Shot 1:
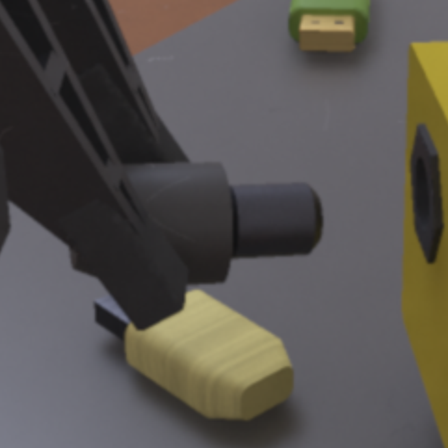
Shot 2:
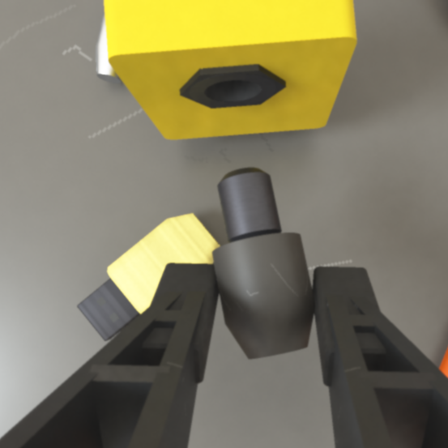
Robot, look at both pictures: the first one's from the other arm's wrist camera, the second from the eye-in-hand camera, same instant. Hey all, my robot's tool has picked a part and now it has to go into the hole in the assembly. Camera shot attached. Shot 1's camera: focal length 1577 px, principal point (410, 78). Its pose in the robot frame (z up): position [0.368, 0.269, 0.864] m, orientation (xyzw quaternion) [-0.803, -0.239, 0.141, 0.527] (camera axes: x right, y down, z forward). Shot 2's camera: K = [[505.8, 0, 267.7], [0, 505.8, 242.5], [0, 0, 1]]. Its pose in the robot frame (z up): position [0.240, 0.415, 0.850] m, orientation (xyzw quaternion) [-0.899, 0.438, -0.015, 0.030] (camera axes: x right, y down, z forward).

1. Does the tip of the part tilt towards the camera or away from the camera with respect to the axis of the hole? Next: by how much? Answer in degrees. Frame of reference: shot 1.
away, 8°
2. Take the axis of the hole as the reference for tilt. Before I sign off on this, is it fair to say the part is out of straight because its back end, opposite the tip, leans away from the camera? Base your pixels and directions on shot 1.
No
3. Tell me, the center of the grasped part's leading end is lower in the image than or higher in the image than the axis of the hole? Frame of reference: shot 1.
lower
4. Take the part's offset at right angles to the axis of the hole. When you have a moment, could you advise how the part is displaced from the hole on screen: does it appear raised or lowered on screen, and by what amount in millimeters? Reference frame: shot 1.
Lowered, 2.5 mm
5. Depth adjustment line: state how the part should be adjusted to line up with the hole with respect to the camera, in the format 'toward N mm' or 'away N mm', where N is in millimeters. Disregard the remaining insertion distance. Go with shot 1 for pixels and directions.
toward 0.9 mm
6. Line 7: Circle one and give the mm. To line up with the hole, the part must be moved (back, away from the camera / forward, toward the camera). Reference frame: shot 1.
Forward, toward the camera, 0.9 mm
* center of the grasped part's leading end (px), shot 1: (316, 218)
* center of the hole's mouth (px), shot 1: (422, 193)
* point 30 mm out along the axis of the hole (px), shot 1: (213, 207)
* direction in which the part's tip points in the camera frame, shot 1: [0.95, -0.01, 0.32]
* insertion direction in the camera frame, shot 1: [0.98, -0.05, 0.18]
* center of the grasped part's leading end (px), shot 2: (242, 174)
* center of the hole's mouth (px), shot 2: (233, 91)
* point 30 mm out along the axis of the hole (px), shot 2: (245, 248)
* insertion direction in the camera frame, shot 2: [-0.08, -0.99, 0.07]
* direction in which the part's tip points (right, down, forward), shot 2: [-0.20, -0.97, 0.16]
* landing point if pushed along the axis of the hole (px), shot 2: (236, 95)
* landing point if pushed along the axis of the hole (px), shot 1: (422, 211)
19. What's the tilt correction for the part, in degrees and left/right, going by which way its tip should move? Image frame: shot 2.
7° right
